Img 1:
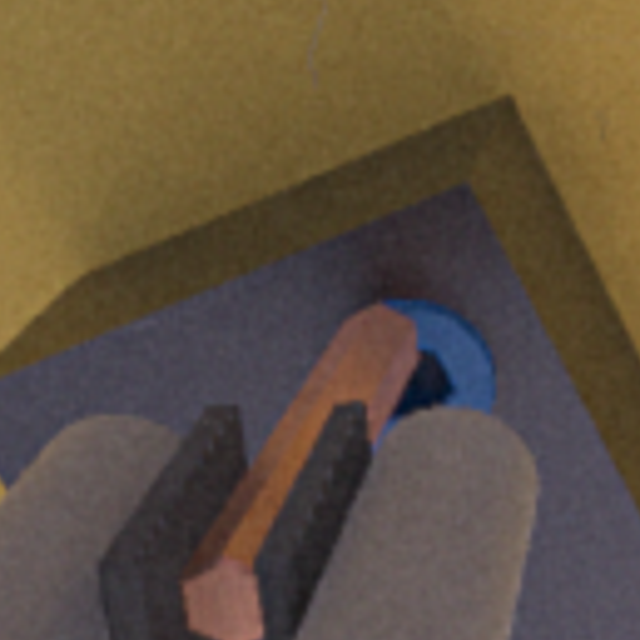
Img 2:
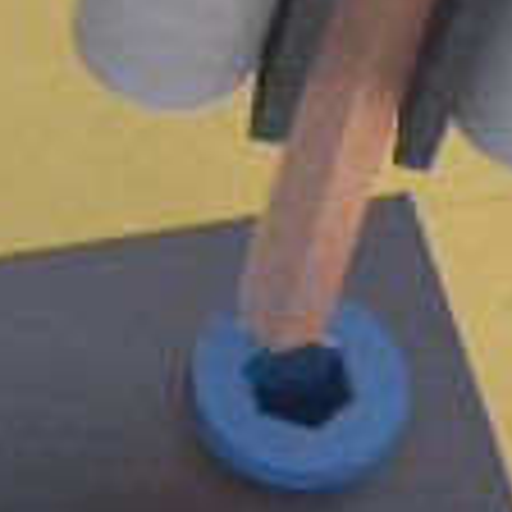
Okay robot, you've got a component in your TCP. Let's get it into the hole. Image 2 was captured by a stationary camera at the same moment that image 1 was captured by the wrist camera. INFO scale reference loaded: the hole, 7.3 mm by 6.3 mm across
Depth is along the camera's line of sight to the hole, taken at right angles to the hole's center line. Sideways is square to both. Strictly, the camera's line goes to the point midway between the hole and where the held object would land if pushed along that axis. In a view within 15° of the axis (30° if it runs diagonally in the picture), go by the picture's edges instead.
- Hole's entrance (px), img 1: (410, 385)
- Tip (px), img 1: (383, 338)
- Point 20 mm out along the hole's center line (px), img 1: (371, 478)
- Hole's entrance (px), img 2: (299, 377)
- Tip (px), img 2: (280, 312)
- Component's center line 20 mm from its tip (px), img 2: (329, 152)
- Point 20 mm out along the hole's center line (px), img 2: (363, 218)
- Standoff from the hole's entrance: 0 mm
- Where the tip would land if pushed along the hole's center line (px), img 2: (279, 314)
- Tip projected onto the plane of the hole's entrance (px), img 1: (383, 337)
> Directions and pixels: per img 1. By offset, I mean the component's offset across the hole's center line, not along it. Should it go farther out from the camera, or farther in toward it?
Farther out from the camera, 3 mm.
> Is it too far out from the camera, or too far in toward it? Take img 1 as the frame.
Too far in toward the camera, 3 mm.
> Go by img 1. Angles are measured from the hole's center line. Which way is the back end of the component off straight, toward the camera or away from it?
Away from the camera, by 2°.
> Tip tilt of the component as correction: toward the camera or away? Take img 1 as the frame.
As correction, the tip should be tilted 2° away from the camera.
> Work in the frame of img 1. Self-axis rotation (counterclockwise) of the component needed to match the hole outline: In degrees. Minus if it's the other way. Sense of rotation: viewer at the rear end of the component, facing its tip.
22
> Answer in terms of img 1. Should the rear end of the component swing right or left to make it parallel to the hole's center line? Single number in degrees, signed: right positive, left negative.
1
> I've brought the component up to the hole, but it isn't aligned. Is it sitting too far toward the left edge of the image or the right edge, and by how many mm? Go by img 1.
The left edge, 4 mm
